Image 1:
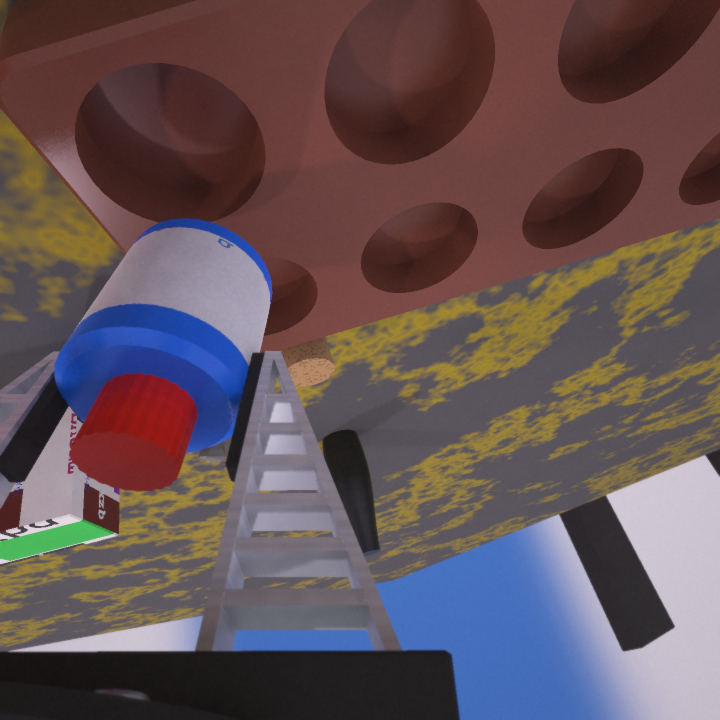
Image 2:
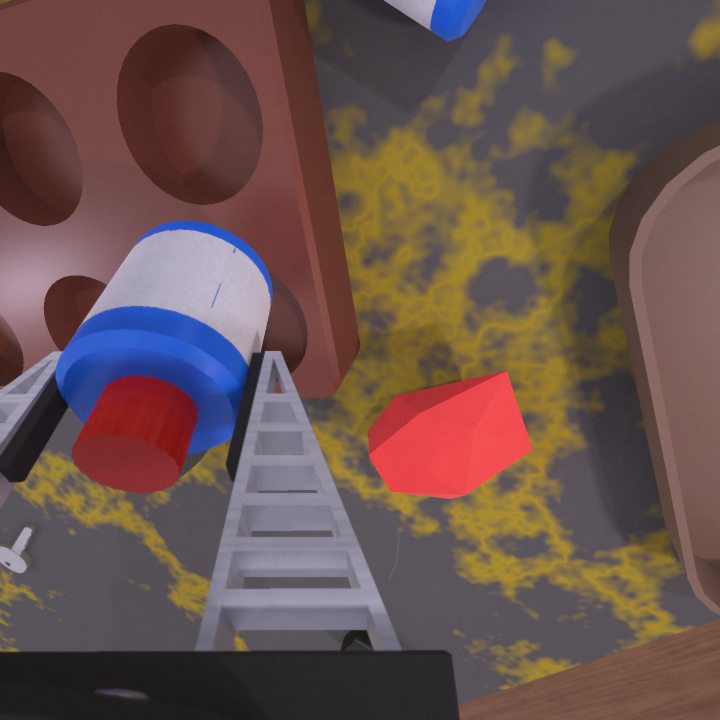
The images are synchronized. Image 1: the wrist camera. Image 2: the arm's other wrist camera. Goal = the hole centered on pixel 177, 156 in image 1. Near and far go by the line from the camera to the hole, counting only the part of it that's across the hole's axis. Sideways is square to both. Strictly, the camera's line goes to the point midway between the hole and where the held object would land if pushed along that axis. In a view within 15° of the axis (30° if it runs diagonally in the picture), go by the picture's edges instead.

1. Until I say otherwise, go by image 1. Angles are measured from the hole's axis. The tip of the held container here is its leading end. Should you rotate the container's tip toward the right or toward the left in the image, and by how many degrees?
Toward the left, 16.7°

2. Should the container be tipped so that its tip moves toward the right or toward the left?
Its tip should move toward the left.

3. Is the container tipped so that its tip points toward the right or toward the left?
Its tip points toward the right.

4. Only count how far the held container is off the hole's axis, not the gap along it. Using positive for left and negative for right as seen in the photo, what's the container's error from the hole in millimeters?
-3.3 mm

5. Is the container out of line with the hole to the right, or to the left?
right

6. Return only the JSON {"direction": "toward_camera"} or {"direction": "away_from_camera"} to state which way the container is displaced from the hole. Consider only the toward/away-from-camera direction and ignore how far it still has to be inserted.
{"direction": "away_from_camera"}

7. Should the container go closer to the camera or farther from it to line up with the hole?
Closer

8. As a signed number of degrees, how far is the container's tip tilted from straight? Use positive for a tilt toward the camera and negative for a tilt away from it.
-12.3°

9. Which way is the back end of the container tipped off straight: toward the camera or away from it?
The back end is tipped toward the camera.

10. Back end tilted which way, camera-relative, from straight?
Toward the camera.
